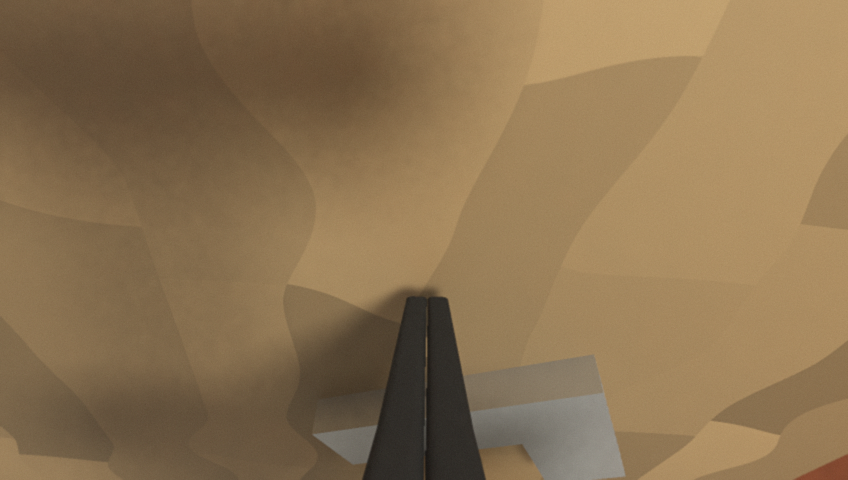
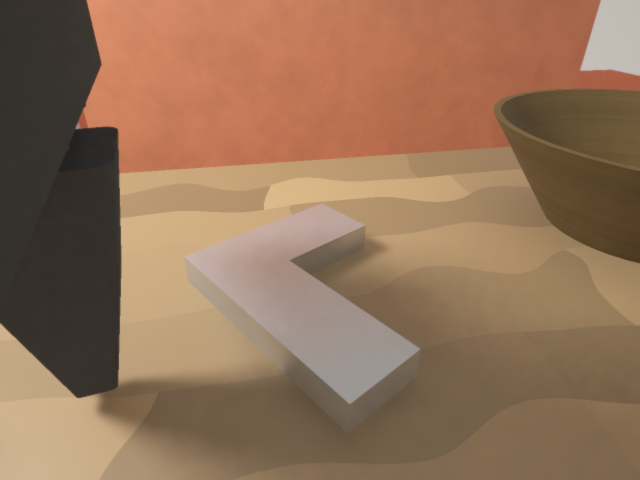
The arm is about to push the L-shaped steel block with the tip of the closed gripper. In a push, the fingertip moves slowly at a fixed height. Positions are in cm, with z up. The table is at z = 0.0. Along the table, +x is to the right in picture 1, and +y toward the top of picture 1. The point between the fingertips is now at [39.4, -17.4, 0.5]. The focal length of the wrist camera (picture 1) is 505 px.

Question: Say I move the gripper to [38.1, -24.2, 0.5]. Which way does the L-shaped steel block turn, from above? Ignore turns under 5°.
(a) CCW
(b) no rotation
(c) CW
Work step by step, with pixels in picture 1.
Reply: The push goes from [427, 306] to [386, 420].
In picture 1, it goes mostly down.
The center of mass is at [498, 425].
The push's line passes left of the center of mass.
Pushing down, left of the center of mass, turns it counterclockwise.
Answer: a

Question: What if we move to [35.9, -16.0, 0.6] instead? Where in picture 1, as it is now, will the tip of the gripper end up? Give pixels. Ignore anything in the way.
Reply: [270, 272]
